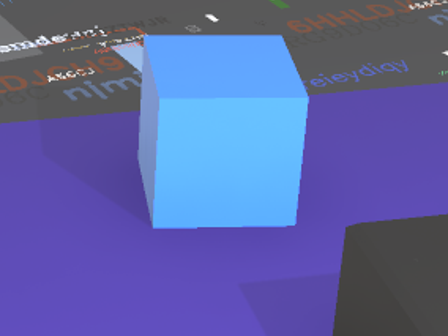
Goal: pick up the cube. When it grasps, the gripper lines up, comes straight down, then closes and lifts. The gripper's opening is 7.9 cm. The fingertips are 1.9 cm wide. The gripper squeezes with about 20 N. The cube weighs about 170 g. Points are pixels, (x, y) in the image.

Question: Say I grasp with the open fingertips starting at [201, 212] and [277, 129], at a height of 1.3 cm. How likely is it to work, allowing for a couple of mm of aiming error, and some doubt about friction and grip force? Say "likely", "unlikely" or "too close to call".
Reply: too close to call
